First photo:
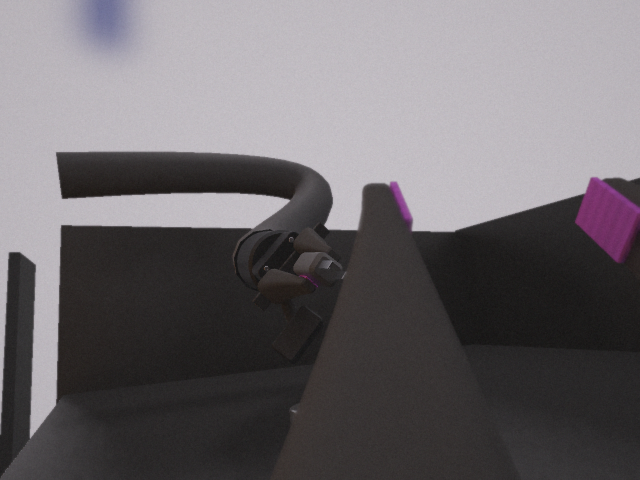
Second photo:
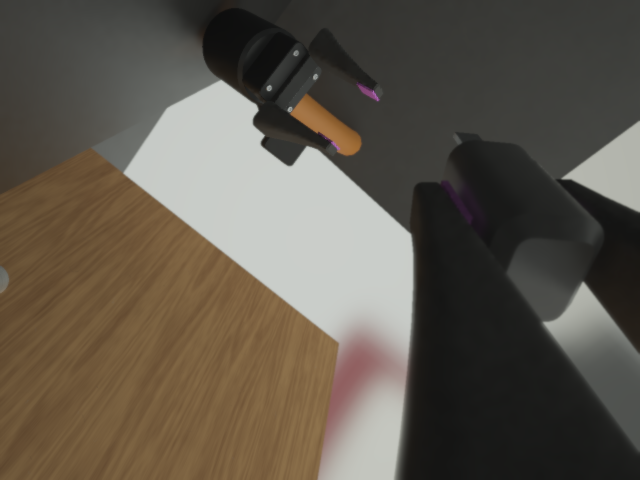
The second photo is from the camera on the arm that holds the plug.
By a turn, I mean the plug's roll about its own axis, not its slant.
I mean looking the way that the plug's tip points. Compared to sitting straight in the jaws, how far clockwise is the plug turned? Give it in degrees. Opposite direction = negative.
6

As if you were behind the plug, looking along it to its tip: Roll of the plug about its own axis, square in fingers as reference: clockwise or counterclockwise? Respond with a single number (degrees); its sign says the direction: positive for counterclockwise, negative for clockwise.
-6

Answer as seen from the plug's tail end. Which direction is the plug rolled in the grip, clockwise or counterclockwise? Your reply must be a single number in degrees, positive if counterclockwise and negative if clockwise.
-6
